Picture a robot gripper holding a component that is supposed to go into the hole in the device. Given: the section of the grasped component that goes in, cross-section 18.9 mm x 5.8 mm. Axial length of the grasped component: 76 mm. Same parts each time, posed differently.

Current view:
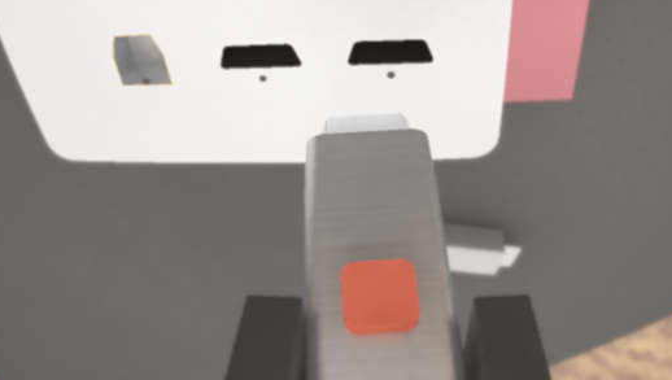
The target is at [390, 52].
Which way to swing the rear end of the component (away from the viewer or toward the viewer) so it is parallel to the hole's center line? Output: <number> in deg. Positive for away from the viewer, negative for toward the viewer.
-6
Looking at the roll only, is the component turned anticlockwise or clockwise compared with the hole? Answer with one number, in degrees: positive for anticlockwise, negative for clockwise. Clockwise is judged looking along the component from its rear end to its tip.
-1
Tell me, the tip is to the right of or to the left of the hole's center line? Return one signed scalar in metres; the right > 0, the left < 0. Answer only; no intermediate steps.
-0.005
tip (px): [365, 124]
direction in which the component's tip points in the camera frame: [-0.08, -0.67, 0.74]

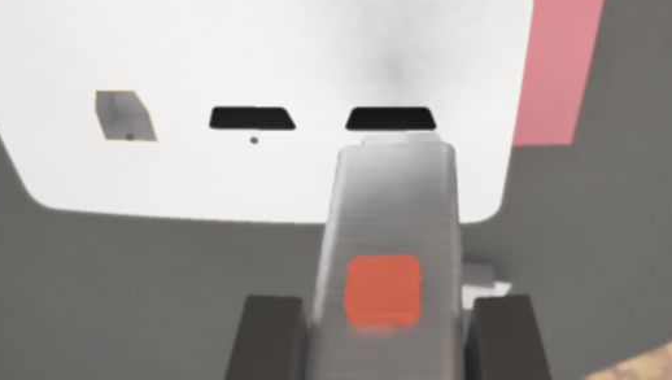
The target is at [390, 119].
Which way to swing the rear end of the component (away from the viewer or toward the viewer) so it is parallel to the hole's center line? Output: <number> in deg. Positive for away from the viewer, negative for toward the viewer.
0
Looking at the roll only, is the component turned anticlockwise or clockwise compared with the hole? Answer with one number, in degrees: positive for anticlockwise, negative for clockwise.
6
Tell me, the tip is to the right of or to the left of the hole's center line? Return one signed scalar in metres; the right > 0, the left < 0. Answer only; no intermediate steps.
0.002
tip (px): [402, 143]
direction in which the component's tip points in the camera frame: [0.05, -0.58, 0.81]

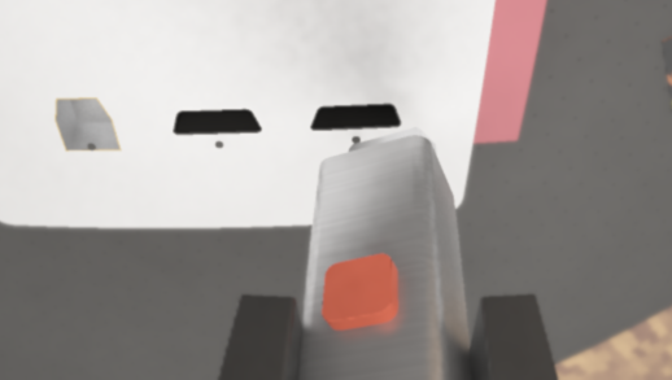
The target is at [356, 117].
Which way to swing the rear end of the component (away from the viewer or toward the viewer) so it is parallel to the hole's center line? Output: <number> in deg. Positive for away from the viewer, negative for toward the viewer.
1
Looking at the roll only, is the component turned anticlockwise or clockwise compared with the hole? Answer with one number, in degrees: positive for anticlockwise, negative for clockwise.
22
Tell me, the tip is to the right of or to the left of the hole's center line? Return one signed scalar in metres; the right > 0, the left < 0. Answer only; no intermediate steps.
0.006
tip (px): [388, 145]
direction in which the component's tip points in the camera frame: [0.00, -0.57, 0.82]

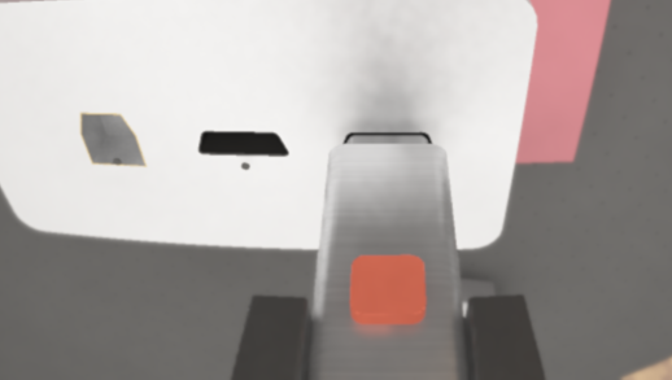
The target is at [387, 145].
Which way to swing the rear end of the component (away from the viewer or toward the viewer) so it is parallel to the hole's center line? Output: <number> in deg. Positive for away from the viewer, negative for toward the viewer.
0
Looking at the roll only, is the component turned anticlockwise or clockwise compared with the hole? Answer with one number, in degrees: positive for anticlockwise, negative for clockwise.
0
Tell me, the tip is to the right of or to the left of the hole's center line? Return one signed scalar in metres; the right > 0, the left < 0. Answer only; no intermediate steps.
0.000
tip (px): [387, 145]
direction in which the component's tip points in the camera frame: [0.00, -0.57, 0.82]

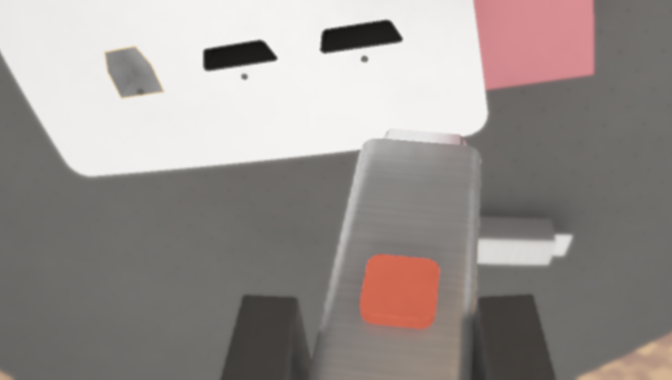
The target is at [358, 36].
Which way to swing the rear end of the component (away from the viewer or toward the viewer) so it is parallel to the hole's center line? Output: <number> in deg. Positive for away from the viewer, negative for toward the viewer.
-2
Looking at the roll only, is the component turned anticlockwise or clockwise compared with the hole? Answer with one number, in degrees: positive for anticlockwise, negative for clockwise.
-11
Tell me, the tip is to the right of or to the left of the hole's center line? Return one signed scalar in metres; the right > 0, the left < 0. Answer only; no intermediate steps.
0.015
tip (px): [424, 141]
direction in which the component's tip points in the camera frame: [0.13, -0.59, 0.80]

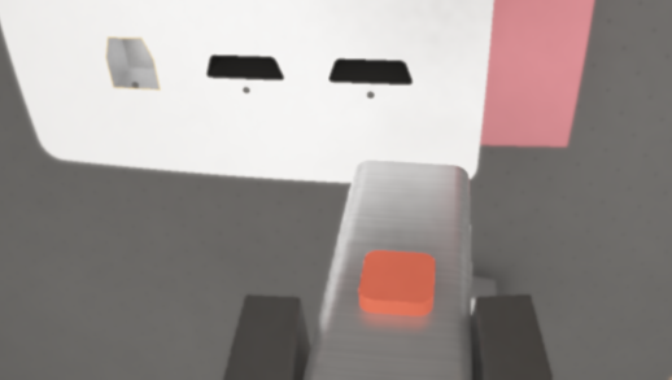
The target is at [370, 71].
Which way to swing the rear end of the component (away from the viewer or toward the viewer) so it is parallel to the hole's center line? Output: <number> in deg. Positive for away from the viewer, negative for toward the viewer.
5
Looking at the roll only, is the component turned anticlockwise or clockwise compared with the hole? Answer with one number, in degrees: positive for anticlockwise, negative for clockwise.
0
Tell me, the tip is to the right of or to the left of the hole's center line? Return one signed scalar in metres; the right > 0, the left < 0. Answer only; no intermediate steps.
0.012
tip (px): [414, 173]
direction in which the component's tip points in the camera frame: [0.10, -0.43, 0.90]
